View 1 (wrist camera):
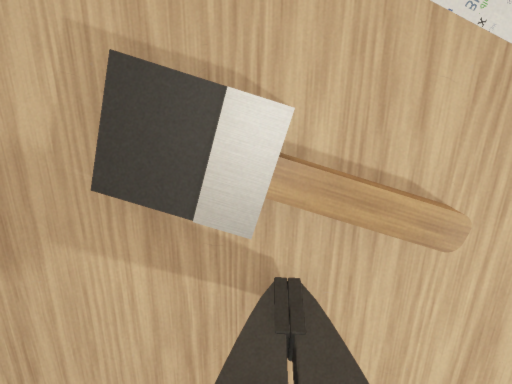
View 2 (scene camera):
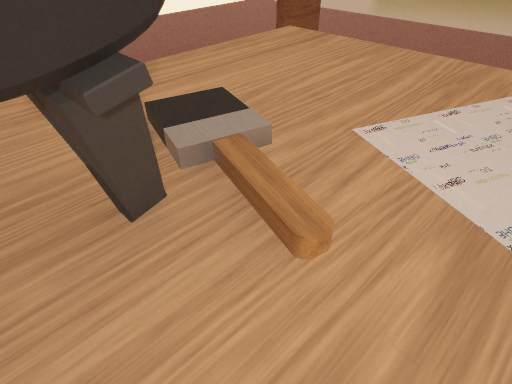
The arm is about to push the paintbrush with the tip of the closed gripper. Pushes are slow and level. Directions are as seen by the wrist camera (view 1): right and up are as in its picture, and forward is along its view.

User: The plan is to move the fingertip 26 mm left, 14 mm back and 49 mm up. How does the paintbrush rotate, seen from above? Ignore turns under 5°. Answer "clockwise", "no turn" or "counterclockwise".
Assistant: clockwise
